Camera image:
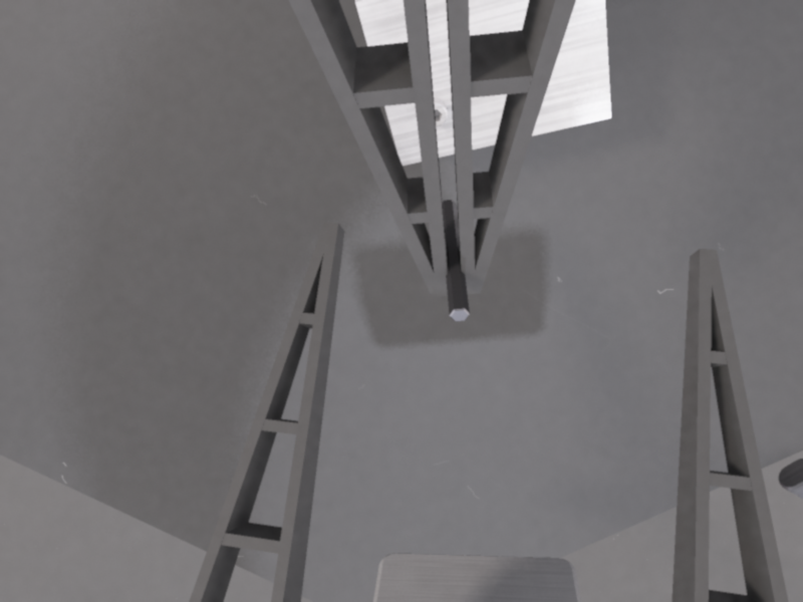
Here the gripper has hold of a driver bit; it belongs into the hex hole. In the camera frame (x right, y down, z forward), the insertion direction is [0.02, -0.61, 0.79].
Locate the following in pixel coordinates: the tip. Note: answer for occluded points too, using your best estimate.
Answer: [448, 205]
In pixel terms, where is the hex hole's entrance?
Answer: [435, 115]
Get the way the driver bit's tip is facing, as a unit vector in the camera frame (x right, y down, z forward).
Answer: [-0.01, -0.73, 0.68]
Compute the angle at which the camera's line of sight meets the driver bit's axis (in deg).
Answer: 39
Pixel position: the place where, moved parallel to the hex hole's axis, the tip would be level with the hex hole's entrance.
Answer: [441, 119]
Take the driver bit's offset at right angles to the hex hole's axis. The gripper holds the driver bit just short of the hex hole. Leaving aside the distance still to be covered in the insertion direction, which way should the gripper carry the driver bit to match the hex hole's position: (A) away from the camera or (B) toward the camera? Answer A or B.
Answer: B
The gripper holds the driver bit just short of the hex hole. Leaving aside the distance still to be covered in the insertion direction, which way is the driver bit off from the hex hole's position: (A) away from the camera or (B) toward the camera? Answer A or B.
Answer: A
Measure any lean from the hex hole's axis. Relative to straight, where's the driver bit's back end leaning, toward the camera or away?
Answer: It's leaning away from the camera.
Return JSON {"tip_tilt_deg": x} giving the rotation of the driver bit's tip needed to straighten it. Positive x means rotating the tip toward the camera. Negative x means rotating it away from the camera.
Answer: {"tip_tilt_deg": -9}
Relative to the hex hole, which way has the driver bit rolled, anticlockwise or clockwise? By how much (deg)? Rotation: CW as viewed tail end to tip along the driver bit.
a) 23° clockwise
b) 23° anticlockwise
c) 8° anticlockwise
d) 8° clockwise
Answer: d
